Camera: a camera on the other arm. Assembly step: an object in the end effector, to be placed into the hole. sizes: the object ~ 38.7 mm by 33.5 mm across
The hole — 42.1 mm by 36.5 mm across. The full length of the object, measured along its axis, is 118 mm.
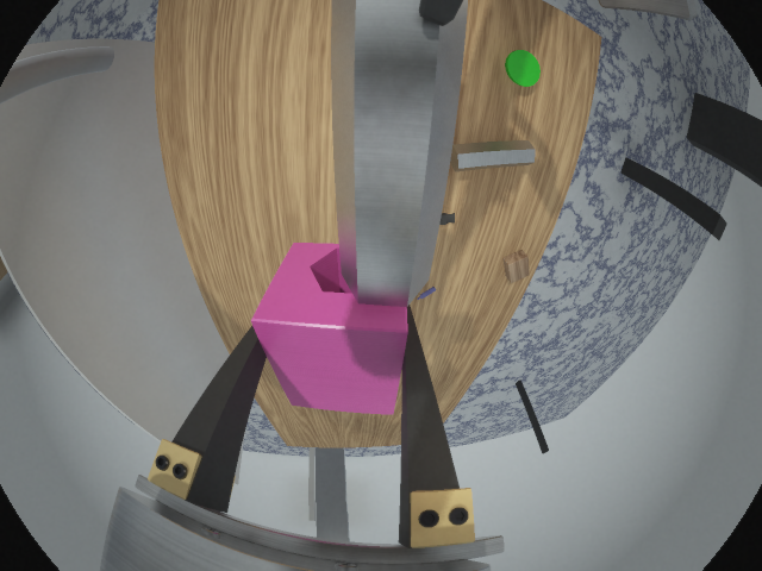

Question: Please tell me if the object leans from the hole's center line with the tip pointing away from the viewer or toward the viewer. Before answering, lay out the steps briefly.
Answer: If it were straight, the object would be seen about 53° from end-on
It's seen about 48° from end-on
Its back end leans 53 - 48 = 5° toward the viewer, so its tip points away from the viewer
So: Away

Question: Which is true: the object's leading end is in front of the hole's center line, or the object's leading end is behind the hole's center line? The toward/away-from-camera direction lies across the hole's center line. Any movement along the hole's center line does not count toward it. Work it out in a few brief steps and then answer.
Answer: Tip at (385, 277), hole at (351, 268)
Gap along the axis ≈ 4.2 mm
Pushed straight in, it lands at (384, 284)
Its miss has a component of 16.0 px toward the viewer
Scale that way ≈ 1.3 px/mm
Offset = 16.0 / 1.3 = 12.3 mm
So: In front

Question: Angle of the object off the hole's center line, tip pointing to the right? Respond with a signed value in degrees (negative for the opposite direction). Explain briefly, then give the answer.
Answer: Tip at (385, 277)
50 mm back along its center line: (391, 165)
If it were straight, that would be at (390, 162)
The difference has a component of 0.5 px to the left
At about 2.95 px/mm, that's 0.5 / 2.95 = 0.2 mm
Its back end leans asin(0.2 / 50) = 0° that way
So: 0

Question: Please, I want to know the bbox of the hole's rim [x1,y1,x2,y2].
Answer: [311, 248, 392, 294]

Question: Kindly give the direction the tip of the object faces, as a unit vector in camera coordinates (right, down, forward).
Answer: [-0.03, 0.72, 0.69]

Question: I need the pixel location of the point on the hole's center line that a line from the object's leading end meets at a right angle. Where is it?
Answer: (351, 261)

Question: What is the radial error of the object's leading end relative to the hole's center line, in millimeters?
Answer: 19.7 mm
